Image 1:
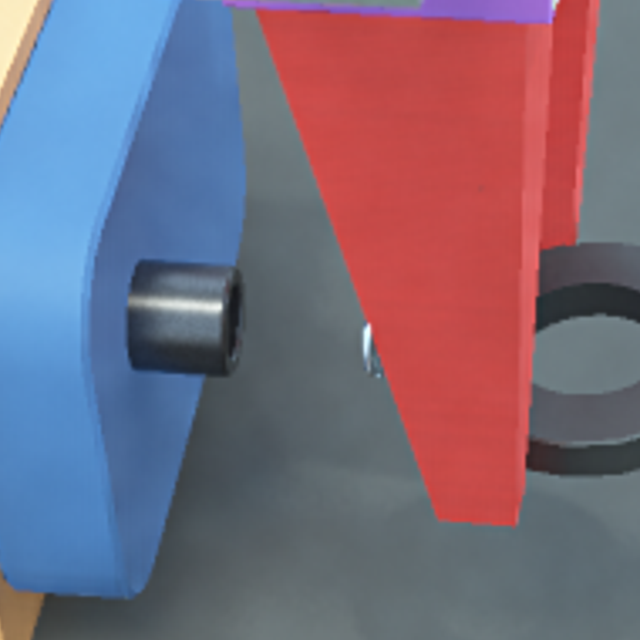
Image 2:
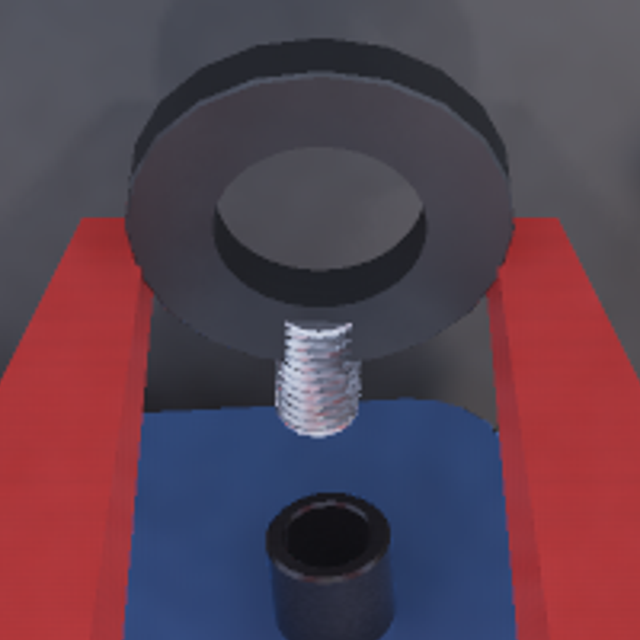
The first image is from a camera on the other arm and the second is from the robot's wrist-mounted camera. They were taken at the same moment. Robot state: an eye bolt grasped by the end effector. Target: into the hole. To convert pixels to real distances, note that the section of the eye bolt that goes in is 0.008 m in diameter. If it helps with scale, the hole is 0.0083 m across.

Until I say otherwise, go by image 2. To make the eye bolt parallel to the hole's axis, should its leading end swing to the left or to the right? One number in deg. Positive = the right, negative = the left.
4
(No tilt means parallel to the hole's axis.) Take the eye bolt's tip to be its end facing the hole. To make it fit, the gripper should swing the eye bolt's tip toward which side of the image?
Right
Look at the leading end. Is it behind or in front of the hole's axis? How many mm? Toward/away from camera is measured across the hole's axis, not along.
behind, 2 mm
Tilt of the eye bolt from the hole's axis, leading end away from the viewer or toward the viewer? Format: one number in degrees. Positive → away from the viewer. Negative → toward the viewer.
6
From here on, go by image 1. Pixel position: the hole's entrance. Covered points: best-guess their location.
(234, 321)
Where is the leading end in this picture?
(371, 342)
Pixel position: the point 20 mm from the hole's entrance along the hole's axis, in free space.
(416, 334)
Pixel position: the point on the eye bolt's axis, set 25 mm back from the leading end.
(596, 354)
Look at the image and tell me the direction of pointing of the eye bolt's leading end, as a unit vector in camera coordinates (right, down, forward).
[-0.99, -0.06, 0.15]
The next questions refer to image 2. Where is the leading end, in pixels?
(316, 407)
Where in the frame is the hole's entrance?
(327, 533)
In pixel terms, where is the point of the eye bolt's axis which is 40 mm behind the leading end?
(321, 64)
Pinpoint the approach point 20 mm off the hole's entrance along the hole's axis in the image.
(312, 377)
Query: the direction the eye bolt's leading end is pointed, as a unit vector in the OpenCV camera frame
[-0.01, 0.76, 0.65]
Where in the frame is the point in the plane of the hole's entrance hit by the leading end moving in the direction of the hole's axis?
(328, 522)
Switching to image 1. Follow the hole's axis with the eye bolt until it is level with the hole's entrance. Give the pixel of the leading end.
(235, 332)
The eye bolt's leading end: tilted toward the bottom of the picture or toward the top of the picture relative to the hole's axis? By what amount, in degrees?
down, 1°
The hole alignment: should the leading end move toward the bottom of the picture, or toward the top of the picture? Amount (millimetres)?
up, 1 mm
